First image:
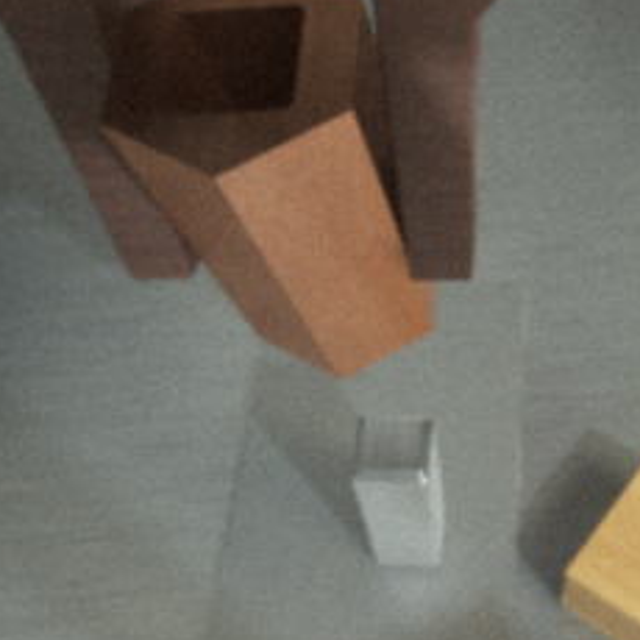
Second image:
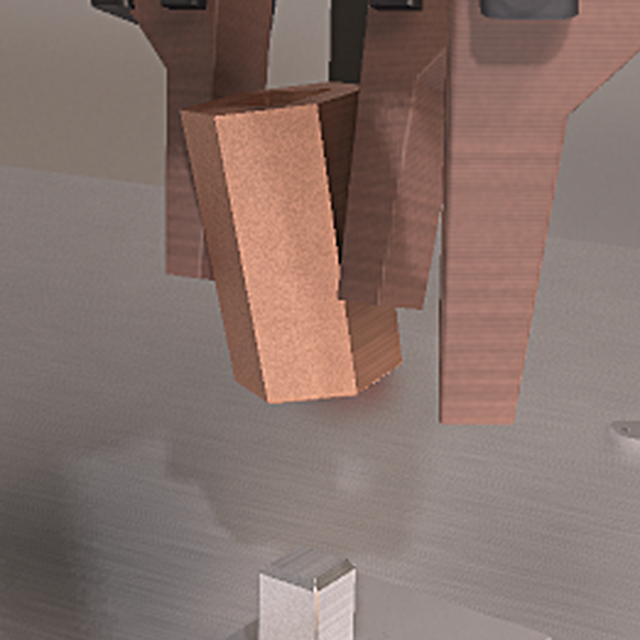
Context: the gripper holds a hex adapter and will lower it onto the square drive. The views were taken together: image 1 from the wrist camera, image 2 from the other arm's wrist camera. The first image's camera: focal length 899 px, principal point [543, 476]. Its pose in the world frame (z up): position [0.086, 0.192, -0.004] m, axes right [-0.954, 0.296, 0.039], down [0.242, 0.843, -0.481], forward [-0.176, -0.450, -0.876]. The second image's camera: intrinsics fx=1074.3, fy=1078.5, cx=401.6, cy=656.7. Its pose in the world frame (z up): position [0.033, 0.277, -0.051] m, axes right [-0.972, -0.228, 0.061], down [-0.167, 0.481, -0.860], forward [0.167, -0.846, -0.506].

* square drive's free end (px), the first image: [391, 444]
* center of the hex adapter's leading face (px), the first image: [350, 290]
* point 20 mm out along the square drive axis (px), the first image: [376, 374]
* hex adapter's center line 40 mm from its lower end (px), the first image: [237, 66]
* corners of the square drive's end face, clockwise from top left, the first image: [363, 416], [425, 418], [420, 473], [355, 471]
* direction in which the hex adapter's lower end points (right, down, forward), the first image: [0.07, 0.35, 0.93]
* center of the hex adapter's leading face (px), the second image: [318, 373]
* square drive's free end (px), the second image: [307, 561]
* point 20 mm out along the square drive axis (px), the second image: [309, 452]
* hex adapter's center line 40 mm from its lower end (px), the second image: [276, 105]
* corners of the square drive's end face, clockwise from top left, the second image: [265, 564], [300, 544], [349, 559], [315, 580]
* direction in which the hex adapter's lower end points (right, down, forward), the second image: [0.11, 0.82, 0.56]
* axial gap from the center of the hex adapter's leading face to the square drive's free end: 31.2 mm
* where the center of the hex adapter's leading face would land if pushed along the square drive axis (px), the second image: [314, 545]
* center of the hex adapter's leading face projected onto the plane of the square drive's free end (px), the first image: [378, 412]

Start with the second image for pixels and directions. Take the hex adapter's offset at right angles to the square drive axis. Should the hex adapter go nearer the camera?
Yes

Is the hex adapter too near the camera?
No

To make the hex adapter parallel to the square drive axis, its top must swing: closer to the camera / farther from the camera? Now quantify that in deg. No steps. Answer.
farther, 3°

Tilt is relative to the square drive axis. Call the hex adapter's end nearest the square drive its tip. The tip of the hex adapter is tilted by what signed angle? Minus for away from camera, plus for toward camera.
-3°

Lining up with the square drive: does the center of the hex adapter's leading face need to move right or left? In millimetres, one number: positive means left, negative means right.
1.2

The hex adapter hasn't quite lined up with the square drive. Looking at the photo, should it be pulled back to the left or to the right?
It should be pulled back to the left.

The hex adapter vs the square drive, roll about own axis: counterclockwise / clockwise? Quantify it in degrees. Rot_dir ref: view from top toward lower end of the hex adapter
counterclockwise, 1°

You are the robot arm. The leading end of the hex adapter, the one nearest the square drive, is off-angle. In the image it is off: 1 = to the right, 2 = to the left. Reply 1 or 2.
1

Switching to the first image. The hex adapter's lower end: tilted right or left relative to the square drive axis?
right

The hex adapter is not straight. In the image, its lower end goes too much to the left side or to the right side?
right
